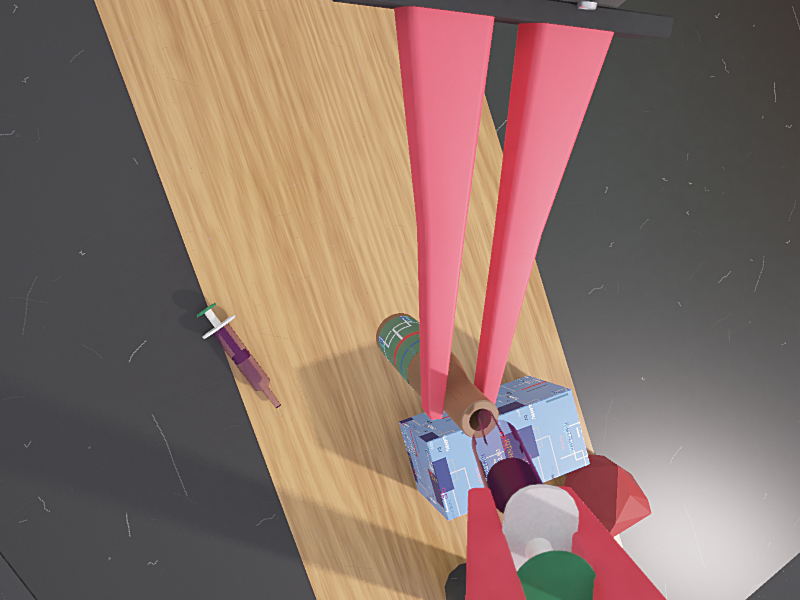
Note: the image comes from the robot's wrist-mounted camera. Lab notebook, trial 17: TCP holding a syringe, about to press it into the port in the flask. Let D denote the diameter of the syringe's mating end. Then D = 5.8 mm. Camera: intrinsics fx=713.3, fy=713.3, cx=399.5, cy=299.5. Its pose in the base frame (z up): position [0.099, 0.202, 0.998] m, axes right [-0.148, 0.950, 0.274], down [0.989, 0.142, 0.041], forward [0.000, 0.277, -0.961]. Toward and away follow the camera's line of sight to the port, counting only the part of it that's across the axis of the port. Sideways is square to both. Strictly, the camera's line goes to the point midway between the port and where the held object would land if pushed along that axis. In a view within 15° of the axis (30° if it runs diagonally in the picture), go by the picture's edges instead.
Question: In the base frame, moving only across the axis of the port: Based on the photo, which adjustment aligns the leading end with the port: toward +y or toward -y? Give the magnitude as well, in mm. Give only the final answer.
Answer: 0 mm

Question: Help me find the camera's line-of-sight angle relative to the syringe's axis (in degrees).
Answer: 22.7

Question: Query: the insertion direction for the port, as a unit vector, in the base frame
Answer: [-0.24, -0.10, -0.97]

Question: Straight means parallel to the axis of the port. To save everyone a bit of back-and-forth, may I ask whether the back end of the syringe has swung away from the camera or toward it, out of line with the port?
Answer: Toward

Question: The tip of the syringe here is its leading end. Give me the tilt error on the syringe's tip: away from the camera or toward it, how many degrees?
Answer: Away from the camera, 15.9°

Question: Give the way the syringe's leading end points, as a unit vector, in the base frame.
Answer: [-0.20, 0.22, -0.96]

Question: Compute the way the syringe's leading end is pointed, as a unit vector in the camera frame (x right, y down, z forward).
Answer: [-0.03, -0.21, 0.98]

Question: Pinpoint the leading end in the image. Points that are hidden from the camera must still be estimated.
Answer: (485, 416)

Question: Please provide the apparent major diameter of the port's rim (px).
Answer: 24

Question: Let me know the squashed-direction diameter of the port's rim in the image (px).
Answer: 20

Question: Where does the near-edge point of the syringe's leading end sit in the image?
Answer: (480, 410)

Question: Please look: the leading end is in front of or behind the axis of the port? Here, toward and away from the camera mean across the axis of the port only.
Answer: In front

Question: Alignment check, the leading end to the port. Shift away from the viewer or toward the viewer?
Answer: Away

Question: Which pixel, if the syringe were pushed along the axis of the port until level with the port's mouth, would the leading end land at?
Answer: (481, 412)

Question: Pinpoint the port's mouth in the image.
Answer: (480, 419)

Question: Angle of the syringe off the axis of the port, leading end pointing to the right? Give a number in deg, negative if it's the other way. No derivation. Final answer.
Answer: +9.0

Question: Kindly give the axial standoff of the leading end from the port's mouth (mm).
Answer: 3

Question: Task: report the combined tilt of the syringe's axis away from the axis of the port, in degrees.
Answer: 18.2
